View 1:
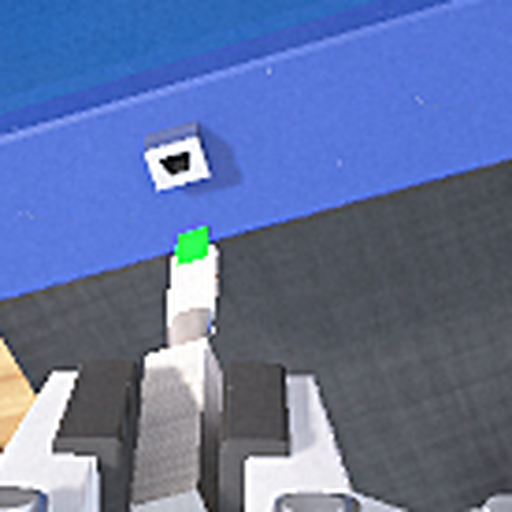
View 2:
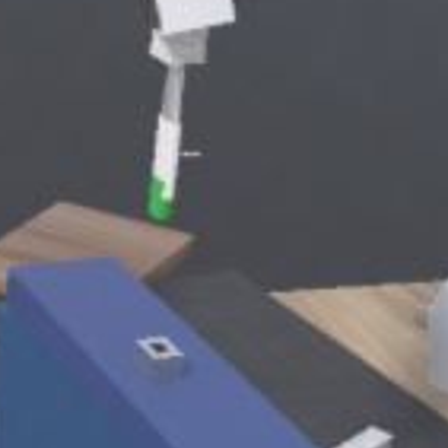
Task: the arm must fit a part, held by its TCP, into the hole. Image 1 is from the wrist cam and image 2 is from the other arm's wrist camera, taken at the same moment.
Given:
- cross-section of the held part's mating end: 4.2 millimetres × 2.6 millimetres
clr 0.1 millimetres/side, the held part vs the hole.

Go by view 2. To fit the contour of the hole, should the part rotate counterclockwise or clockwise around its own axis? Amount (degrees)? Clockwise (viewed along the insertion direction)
Can't tell exactly from this view: somewhere between 30.0° clockwise and 3.0° counterclockwise. I'd look again from closer, or from another side.
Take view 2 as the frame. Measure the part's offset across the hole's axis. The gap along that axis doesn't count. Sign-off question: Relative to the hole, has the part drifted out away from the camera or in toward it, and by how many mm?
Out away from the camera, 2.3 mm
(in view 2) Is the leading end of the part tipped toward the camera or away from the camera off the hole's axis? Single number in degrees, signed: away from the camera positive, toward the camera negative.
2.0
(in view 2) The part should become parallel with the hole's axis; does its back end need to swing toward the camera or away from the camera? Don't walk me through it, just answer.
away
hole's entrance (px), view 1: (177, 164)
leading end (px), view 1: (196, 239)
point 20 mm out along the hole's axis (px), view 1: (175, 232)
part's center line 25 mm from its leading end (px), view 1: (188, 346)
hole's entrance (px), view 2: (159, 347)
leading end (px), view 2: (160, 215)
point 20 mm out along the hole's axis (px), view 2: (171, 250)
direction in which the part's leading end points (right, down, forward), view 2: [-0.08, 0.82, 0.56]
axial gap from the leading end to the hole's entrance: 25.8 mm
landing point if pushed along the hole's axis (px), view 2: (145, 340)
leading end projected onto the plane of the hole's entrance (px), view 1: (196, 149)
